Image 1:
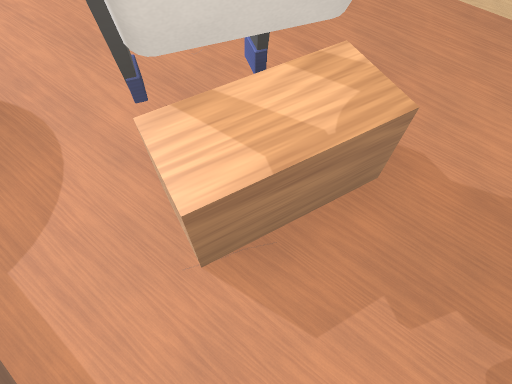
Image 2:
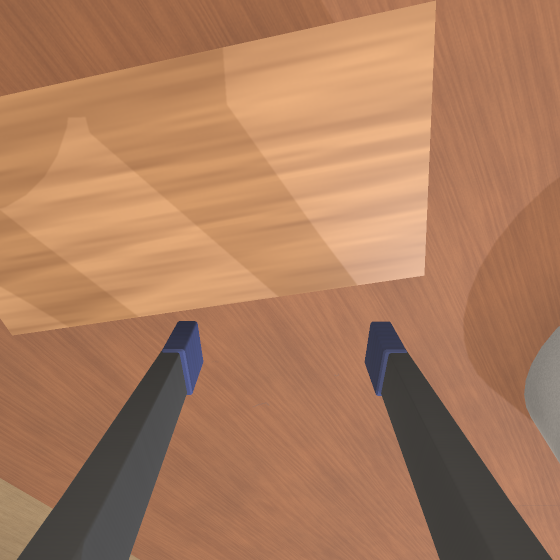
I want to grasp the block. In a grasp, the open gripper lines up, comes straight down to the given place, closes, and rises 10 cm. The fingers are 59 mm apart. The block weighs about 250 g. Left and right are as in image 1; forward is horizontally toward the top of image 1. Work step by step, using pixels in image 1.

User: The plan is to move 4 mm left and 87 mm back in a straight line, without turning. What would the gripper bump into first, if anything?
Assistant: Path of the gripper's tip: (198, 77) to (172, 218)
Height above the table: 47 mm to 47 mm
After 13 mm, a finger hits the block at (265, 69).
Answer: The block
